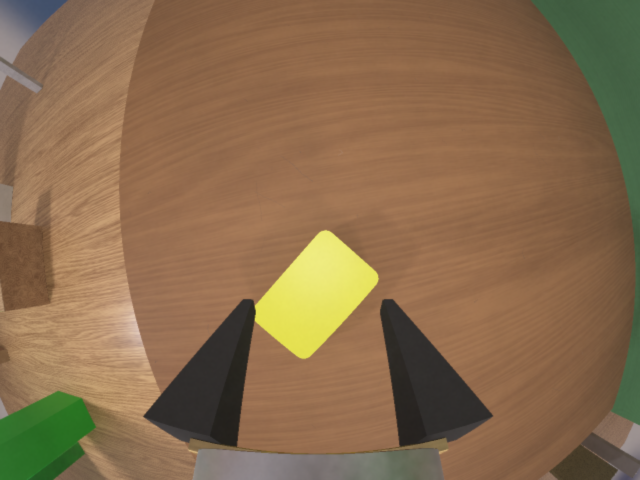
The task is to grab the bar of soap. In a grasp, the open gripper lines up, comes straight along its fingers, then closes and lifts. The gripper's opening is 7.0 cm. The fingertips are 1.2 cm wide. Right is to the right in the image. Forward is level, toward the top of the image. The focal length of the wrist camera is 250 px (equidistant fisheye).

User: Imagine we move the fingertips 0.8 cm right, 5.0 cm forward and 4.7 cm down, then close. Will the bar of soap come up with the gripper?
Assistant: No
